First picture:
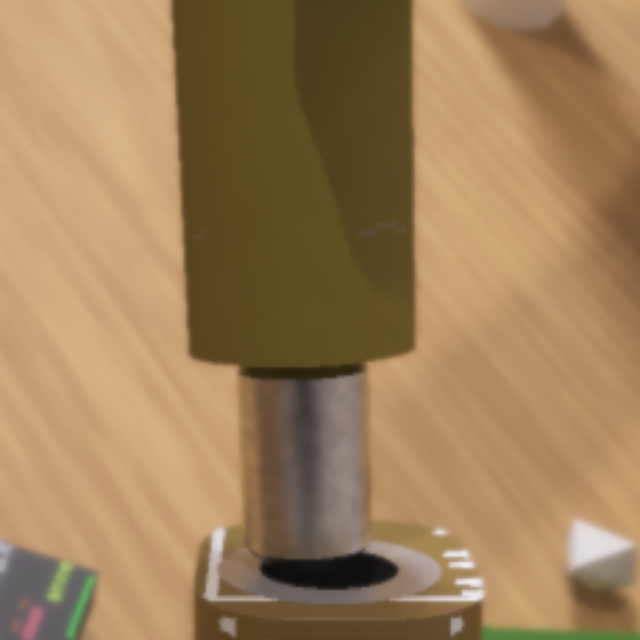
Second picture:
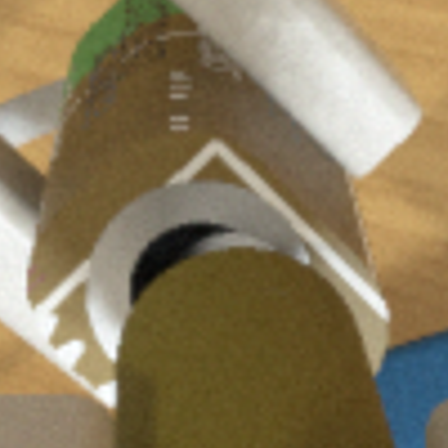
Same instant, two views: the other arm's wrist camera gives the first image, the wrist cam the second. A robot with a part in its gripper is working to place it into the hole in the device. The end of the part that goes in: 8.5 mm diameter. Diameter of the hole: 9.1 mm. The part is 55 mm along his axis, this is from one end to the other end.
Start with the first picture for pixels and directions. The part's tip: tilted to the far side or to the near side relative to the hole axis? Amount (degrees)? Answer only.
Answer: 0°
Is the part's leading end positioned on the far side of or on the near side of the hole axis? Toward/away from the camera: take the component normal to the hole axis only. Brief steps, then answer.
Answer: The first picture: tip at (308, 558), hole at (329, 568)
The second picture: tip at (229, 292), hole at (199, 289)
Let g be the gap along the axis, d the offset away from the first picture's camera, and s the offset to the right in the first picture
s ≈ -1.4 mm
In the first picture it looks 0.6 mm out along the axis: 0.96 g + 0.29 d = 0.6
In the second picture it looks 1.9 mm across the axis (right is positive): 0.65 d - 0.76 s = 1.9
Solving: g = 0.2 mm, d = 1.3 mm
Answer: far side
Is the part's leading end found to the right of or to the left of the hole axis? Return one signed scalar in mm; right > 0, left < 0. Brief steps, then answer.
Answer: Tip at (308, 558), hole at (329, 568)
Gap along the axis ≈ 0.3 mm
Pushed straight in, it lands at (308, 562)
Its miss has a component of 20.8 px left
Scale that way ≈ 15.19 px/mm
Offset = 20.8 / 15.19 = 1.4 mm
Answer: -1.4
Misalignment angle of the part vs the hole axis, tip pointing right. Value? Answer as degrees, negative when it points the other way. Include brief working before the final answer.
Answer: Tip at (308, 558)
30 mm back along its center line: (294, 89)
If it were straight, that would be at (311, 89)
The difference has a component of 17.6 px left
At about 16.32 px/mm, that's 17.6 / 16.32 = 1.1 mm
Its rear end leans asin(1.1 / 30) = 2° that way, so its tip points right
Answer: 2
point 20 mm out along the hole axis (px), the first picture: (332, 260)
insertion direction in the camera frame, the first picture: [0.00, 0.97, 0.23]
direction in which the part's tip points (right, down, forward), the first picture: [0.04, 0.97, 0.23]
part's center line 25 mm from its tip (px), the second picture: (250, 441)
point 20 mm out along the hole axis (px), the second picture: (203, 414)
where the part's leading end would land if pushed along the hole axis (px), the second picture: (229, 290)
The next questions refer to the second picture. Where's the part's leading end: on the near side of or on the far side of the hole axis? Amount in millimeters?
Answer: far side, 0.2 mm
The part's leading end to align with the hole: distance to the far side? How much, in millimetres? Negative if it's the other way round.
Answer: -0.2
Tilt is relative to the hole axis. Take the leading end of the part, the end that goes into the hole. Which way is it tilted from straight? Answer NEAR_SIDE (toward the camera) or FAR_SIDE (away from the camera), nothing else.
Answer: FAR_SIDE
